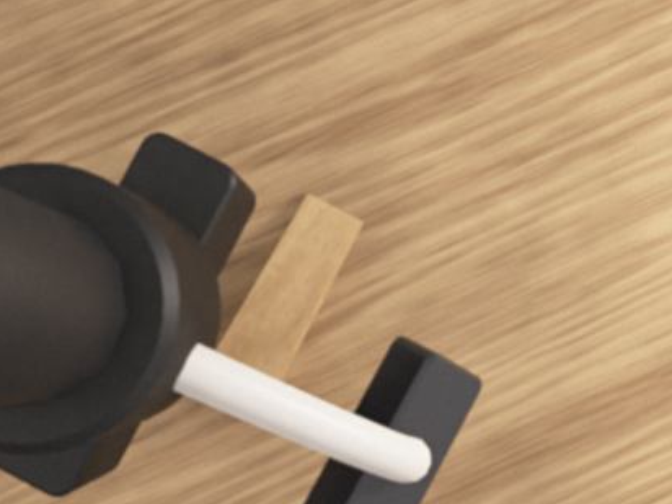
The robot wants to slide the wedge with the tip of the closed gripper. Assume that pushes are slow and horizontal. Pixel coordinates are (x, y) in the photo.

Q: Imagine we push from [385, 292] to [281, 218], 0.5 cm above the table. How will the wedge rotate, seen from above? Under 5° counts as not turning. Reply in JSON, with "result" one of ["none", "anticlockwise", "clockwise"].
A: {"result": "anticlockwise"}
